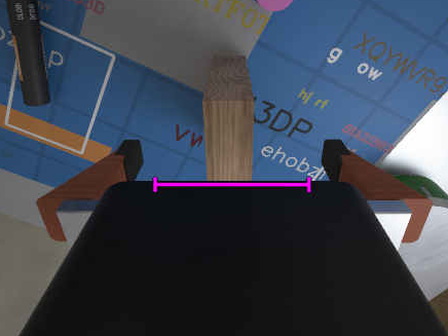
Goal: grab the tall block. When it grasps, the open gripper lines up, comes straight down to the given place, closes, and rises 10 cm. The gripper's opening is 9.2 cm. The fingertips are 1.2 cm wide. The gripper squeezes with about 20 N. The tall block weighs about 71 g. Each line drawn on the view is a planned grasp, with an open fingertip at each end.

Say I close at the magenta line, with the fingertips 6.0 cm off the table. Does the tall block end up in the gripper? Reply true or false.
true
